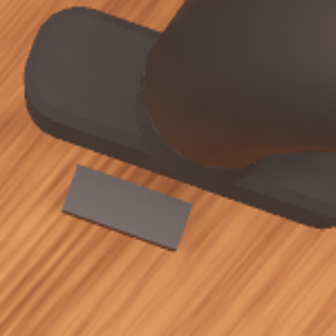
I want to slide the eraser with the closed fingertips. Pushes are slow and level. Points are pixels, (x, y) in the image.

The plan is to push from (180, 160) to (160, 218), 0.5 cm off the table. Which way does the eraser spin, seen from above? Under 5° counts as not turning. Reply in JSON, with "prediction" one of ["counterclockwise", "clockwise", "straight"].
{"prediction": "clockwise"}
